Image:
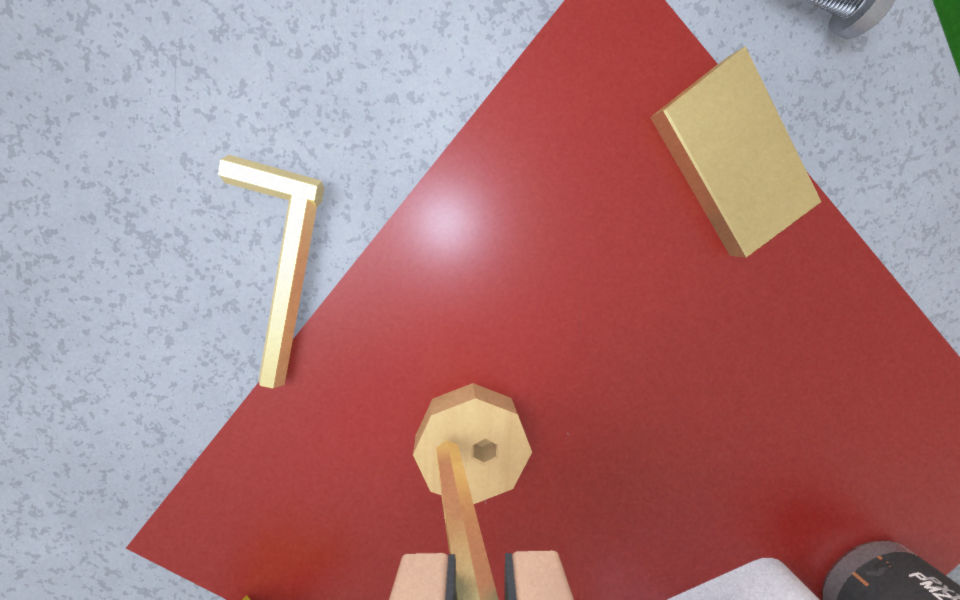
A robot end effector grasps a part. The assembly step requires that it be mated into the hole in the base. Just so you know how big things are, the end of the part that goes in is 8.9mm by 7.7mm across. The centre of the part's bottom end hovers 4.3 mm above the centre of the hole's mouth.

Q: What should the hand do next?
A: Tilt the part's rear end 6° left and 4° farther from the camera, pivoting on its tip. Turn it 3° clockwise, as seen from its rear end. Shift the part 13.5 mm right and 5.1 mm farther from the camera. Then slide it straight in.

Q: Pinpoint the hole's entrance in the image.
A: (485, 452)

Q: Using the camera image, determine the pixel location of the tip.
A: (447, 451)

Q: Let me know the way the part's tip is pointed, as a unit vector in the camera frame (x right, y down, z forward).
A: [-0.19, -0.13, 0.97]

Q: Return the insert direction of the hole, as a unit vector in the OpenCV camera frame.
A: [-0.09, -0.21, 0.97]
